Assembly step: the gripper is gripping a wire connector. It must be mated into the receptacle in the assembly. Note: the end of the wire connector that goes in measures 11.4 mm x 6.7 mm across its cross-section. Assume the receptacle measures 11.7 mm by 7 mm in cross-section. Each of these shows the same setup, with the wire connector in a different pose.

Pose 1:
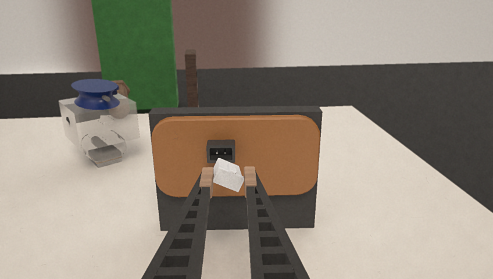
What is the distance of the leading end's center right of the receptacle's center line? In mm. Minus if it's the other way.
+3.0

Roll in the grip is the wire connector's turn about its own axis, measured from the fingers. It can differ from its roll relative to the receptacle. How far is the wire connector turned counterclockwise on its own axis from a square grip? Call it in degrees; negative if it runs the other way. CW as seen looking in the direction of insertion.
-26
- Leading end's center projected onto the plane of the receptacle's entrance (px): (226, 157)

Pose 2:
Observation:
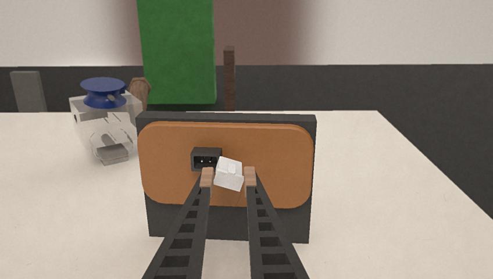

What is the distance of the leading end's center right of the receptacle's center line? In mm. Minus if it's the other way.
+11.3

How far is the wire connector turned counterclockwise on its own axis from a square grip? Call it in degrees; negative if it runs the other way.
-19
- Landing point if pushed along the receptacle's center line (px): (229, 164)

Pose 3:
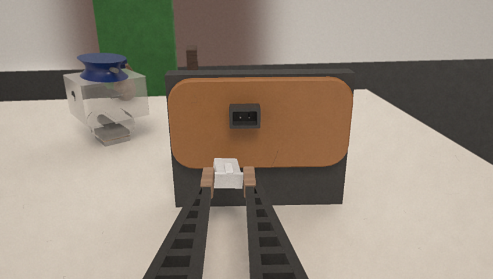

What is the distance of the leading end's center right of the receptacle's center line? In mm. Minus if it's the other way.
-9.5

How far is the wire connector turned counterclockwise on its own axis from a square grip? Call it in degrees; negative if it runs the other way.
-6
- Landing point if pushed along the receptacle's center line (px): (225, 163)

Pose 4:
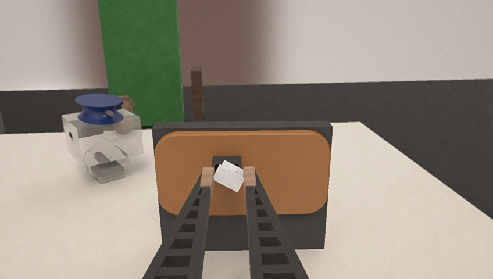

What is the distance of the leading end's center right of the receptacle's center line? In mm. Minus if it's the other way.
+2.5

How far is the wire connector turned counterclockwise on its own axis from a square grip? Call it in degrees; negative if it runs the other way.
-28
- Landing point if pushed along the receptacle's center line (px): (231, 170)
